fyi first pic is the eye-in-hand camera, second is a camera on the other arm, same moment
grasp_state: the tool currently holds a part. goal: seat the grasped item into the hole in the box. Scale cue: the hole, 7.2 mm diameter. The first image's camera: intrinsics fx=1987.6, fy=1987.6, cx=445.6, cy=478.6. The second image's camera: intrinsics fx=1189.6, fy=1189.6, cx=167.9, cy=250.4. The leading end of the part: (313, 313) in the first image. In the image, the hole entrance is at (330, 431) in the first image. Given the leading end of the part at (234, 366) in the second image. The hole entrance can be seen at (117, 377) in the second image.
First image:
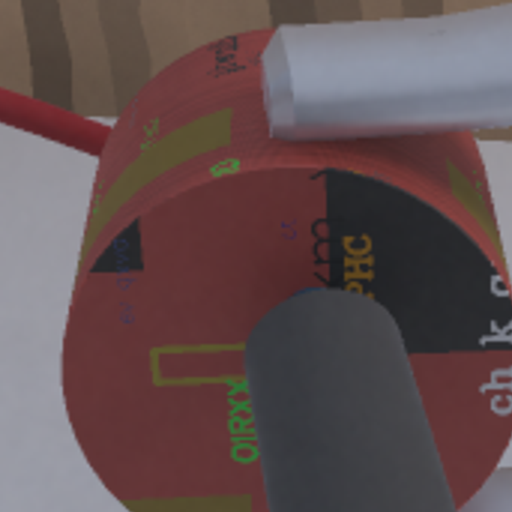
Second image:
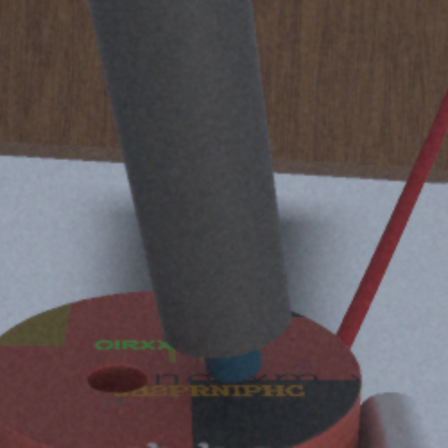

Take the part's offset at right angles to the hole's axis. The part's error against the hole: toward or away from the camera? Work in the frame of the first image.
Toward
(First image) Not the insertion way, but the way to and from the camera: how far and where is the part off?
14.1 mm too close to the camera
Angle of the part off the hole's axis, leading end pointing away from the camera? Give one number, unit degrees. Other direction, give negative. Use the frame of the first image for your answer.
-10
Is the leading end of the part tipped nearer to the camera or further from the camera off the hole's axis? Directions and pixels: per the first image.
Nearer
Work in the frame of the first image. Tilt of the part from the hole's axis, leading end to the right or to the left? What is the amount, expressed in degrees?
Left, 7 degrees
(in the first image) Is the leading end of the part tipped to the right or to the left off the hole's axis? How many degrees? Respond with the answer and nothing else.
Left, 7 degrees
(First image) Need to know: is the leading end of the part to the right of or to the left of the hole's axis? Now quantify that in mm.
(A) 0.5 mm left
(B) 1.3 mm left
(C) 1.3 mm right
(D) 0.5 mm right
B
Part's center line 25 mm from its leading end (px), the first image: (353, 479)
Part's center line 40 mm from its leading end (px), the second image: (178, 53)
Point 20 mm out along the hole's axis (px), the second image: (115, 220)
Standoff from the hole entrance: 0.8 mm
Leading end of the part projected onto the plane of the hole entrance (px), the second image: (234, 372)
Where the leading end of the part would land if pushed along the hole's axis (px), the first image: (313, 309)
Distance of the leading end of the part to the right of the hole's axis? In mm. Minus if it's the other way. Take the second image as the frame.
14.1
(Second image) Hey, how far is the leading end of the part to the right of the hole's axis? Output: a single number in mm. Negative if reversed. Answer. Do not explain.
14.1
